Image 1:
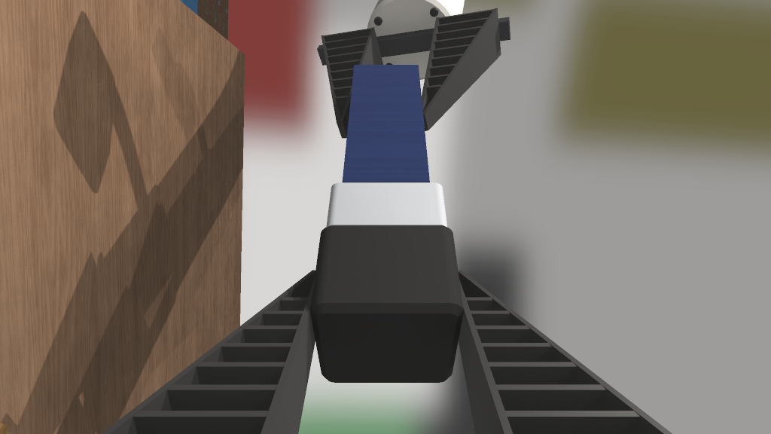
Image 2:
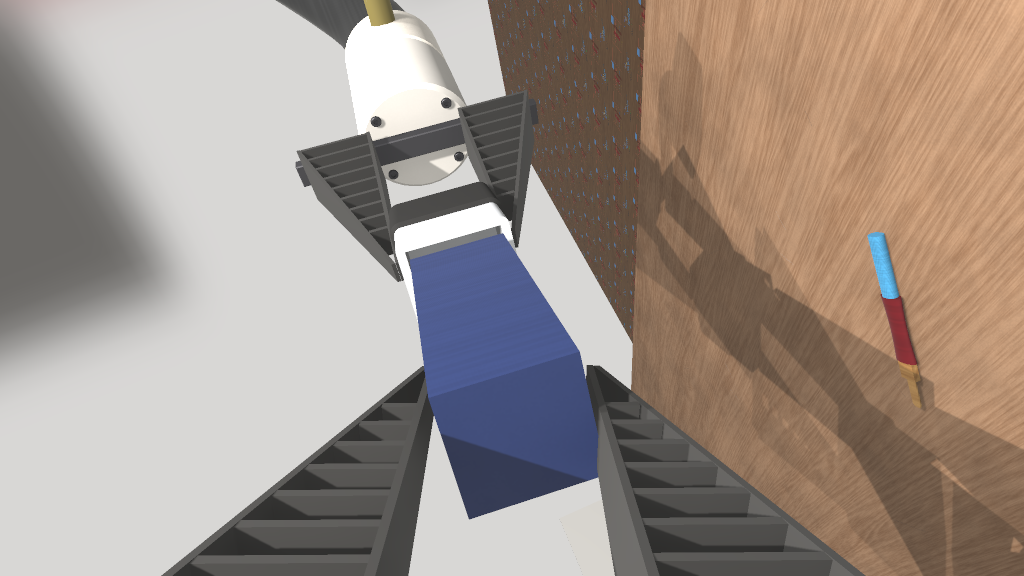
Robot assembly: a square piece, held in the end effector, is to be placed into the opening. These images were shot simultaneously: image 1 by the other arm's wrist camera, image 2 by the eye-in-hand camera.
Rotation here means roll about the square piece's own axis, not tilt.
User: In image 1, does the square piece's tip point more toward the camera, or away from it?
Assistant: Toward

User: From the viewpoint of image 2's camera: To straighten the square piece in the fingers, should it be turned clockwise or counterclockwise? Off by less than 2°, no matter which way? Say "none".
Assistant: Clockwise
